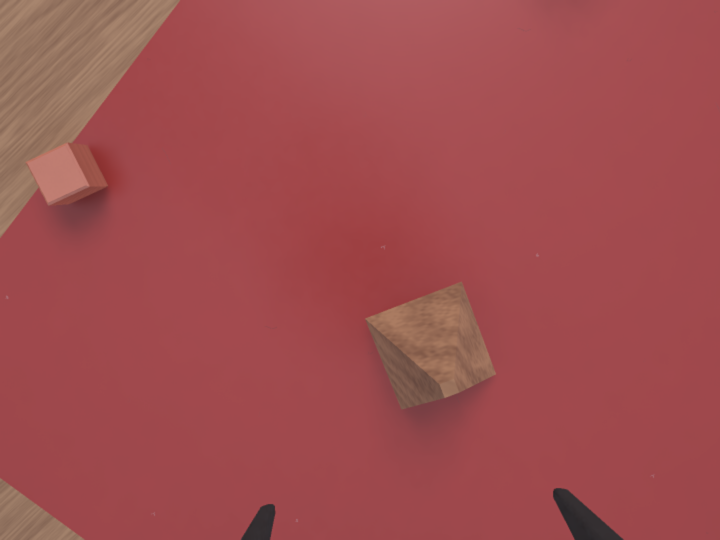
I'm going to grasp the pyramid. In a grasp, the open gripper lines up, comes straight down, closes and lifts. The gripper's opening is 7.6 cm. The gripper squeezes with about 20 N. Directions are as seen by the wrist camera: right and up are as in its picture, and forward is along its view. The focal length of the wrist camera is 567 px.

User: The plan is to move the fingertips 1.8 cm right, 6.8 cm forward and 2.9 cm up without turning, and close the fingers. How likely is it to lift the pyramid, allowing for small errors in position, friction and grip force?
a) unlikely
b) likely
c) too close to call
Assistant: c

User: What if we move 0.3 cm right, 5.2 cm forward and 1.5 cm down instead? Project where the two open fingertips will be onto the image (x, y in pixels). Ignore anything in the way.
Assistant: (304, 490) and (512, 479)

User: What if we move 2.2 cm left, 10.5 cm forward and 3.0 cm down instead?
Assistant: (260, 479) and (425, 470)

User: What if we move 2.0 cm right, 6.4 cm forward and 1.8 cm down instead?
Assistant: (351, 485) and (548, 474)

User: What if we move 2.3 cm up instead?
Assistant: (275, 426) and (553, 411)

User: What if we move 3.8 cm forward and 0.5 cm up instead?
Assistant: (291, 449) and (515, 436)

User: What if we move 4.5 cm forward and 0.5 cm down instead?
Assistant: (294, 468) and (509, 456)

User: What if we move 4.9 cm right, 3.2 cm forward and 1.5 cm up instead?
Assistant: (437, 423) and (668, 410)

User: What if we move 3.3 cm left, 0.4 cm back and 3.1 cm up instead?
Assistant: (149, 400) and (433, 384)
